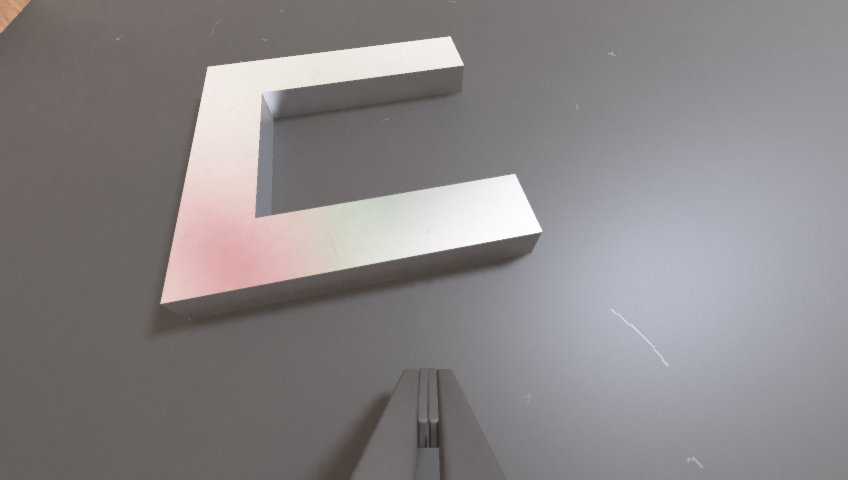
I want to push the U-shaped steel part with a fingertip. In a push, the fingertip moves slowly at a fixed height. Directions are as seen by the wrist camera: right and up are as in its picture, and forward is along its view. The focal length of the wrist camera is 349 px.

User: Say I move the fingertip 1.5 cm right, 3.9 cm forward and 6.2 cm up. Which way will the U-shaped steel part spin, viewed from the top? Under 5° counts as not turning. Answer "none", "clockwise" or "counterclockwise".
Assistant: counterclockwise

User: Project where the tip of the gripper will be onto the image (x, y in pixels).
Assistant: (465, 180)

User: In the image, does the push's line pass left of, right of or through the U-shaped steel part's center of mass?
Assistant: Right of it

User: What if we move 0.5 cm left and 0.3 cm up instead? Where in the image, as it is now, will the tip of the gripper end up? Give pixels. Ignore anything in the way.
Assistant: (412, 368)

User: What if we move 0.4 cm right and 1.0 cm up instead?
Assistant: (441, 344)

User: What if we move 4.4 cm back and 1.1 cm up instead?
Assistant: (431, 424)

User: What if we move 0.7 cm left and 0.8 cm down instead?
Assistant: (401, 406)
